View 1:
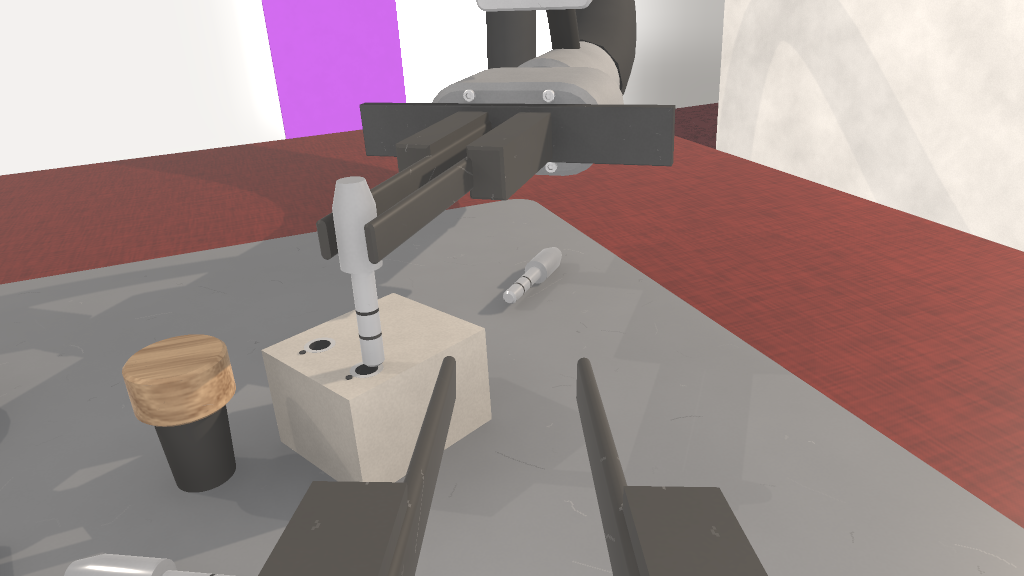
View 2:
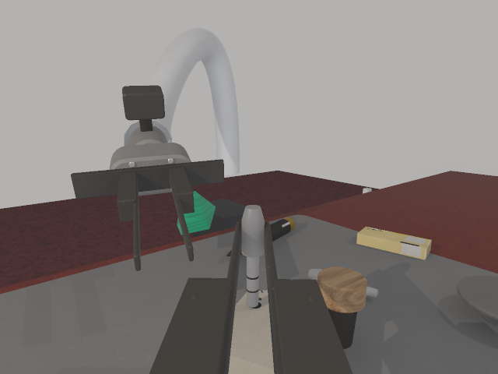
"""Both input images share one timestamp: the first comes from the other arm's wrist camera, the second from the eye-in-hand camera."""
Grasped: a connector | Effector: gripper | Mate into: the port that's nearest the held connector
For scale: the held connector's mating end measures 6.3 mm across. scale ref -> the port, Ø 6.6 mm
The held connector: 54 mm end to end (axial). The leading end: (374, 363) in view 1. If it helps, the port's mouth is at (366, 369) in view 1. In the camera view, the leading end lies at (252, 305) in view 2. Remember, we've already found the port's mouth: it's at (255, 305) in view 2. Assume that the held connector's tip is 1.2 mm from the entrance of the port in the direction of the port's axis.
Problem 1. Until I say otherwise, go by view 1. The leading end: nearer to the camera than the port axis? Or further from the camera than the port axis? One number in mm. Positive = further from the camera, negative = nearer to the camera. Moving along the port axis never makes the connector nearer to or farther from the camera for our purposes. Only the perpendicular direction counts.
+1

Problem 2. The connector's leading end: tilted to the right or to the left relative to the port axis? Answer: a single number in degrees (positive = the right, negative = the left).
-1

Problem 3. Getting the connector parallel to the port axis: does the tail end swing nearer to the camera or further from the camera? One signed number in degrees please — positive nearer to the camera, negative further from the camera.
+1
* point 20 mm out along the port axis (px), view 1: (357, 306)
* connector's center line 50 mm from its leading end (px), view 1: (352, 194)
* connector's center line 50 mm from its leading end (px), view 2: (252, 214)
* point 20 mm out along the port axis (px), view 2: (255, 270)
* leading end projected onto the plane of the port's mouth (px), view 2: (252, 307)
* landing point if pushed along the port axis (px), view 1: (374, 366)

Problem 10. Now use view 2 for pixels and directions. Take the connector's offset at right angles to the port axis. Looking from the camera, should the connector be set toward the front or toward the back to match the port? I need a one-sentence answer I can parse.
It should be set toward the back.
